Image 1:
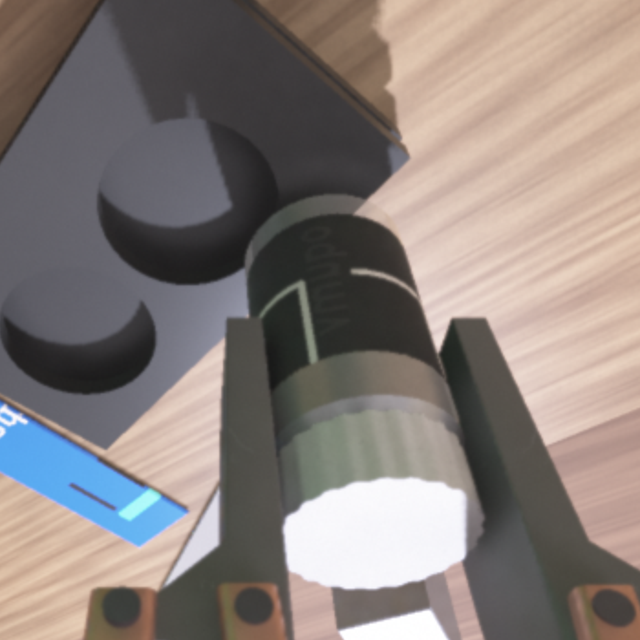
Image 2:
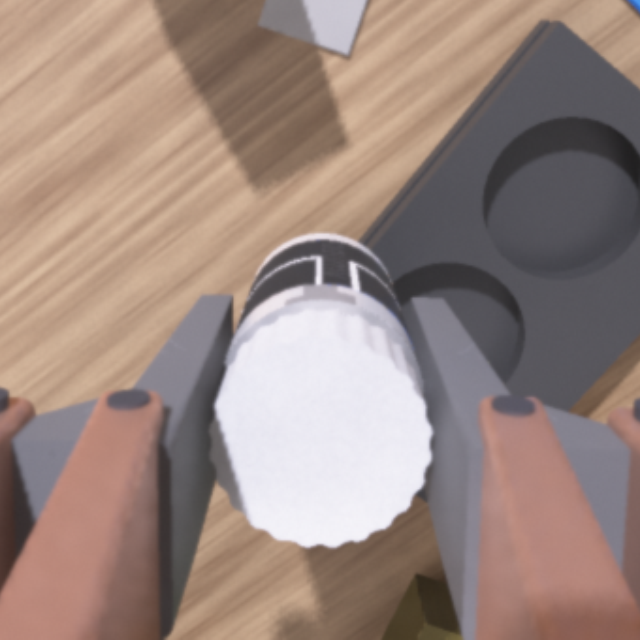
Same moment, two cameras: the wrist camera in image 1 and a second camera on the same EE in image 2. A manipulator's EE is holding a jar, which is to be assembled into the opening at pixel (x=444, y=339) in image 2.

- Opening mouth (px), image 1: (187, 208)
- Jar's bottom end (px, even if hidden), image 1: (321, 256)
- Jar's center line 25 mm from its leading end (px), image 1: (338, 342)
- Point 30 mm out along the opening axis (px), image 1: (183, 297)
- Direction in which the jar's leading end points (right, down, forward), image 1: [0.01, -0.75, 0.66]
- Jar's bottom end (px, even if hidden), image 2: (322, 302)
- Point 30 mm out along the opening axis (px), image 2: (474, 407)
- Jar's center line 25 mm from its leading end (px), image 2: (321, 340)
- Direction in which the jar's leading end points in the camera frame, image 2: [0.01, -0.14, 0.99]
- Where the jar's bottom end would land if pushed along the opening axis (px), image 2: (322, 299)
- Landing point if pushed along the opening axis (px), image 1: (320, 252)
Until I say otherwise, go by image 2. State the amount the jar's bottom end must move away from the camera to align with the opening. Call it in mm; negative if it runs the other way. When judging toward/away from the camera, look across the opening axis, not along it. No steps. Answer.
16.1
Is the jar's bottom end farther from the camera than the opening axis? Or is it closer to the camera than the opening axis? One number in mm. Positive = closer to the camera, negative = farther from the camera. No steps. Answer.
16.1
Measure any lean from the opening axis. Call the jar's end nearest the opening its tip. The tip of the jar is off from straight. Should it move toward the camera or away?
toward
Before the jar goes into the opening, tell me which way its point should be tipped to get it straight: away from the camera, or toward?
Toward
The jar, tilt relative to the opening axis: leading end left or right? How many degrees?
0.4° right
